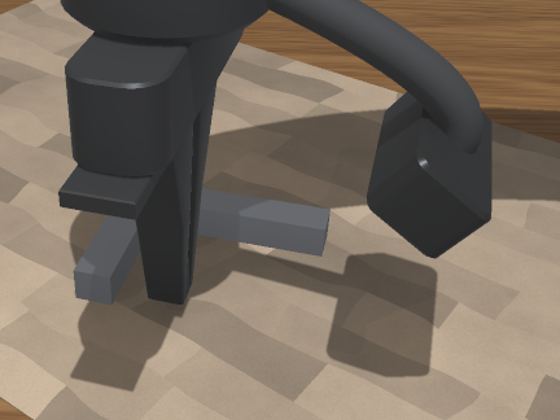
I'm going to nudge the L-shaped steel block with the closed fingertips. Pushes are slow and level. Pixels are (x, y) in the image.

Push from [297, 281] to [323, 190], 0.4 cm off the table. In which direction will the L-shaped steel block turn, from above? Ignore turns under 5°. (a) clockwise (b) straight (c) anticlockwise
c

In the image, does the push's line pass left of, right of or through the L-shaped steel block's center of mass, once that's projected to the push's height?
Right of it

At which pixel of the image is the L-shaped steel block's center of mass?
[184, 226]

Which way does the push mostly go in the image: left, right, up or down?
up
